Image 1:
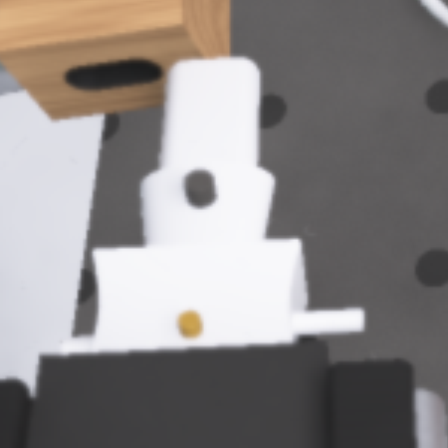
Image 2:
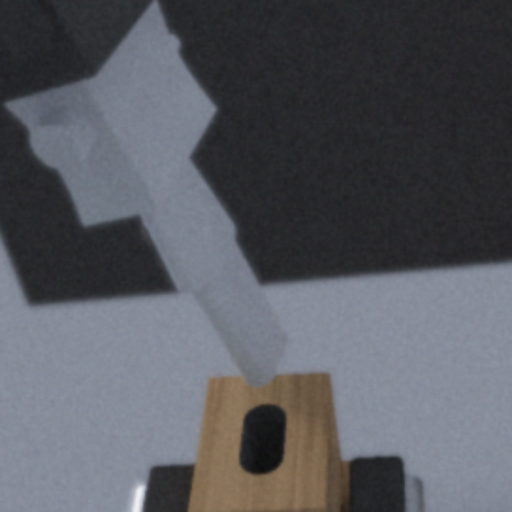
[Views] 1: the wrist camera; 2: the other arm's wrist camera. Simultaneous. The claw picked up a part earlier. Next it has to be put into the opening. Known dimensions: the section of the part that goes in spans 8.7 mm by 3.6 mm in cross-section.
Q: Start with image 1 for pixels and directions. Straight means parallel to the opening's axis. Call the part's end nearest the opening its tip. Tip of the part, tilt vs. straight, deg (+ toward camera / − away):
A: -18°

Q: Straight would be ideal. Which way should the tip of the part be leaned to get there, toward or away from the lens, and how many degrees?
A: Toward the lens, 18°

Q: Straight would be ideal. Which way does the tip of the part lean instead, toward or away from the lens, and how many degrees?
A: Away from the lens, 18°

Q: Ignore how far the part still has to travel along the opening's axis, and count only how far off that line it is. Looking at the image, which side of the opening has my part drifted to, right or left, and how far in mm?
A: Right, 9.3 mm

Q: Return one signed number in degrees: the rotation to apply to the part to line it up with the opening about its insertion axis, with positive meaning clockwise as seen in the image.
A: -11

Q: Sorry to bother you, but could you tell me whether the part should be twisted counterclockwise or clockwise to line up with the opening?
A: Counterclockwise

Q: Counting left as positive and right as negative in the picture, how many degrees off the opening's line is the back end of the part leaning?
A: 2°

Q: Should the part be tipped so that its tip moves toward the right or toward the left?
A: Its tip should move toward the left.

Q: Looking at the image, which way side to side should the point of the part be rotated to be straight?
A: Left

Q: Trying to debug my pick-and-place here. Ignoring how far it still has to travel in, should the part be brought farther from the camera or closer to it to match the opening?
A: Farther

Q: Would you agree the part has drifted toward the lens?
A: Yes

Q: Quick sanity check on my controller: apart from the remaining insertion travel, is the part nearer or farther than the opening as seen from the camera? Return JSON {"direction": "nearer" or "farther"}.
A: {"direction": "nearer"}
